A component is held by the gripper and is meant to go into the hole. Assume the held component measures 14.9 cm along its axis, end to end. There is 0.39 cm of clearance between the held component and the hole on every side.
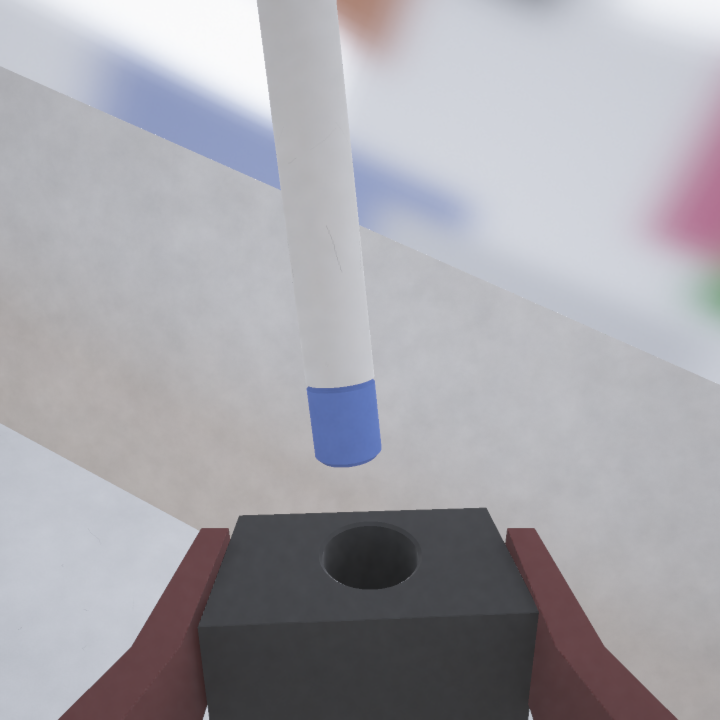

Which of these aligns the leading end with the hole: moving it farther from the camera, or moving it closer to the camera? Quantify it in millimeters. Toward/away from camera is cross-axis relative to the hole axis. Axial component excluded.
farther, 4 mm
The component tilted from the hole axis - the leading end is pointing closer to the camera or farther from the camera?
closer
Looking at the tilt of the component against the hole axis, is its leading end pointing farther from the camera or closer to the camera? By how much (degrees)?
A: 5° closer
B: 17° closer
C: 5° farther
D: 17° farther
A
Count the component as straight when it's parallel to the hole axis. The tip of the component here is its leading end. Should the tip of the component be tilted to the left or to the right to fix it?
The tip should be tilted to the left.
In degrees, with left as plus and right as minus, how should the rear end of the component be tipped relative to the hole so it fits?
-5°
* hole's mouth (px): (370, 551)
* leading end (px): (349, 456)
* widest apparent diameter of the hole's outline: 96 px
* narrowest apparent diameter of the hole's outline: 63 px
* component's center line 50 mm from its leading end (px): (317, 178)
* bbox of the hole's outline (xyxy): [322, 523, 418, 586]
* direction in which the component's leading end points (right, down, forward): [0.10, 0.98, 0.18]
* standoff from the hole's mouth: 25 mm
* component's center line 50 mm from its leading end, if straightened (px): (344, 172)
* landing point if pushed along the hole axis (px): (350, 566)
